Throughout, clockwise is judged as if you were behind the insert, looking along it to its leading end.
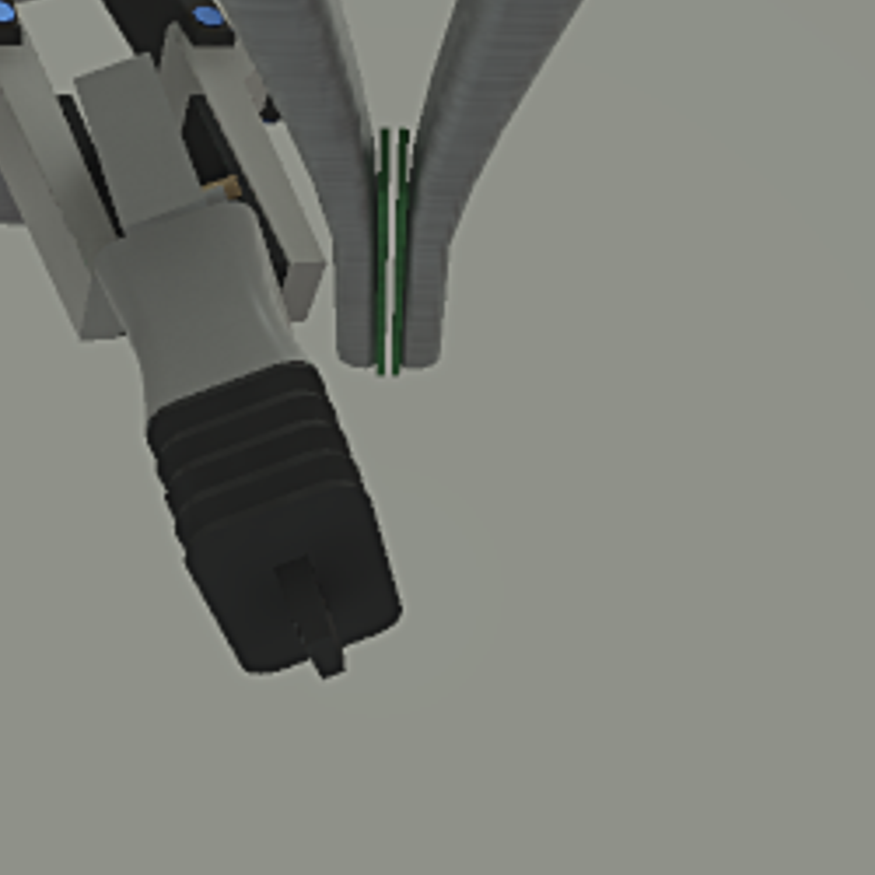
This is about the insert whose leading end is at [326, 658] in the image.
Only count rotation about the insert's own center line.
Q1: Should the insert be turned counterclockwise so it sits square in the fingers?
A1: yes

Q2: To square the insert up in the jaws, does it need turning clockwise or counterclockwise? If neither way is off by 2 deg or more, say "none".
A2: counterclockwise
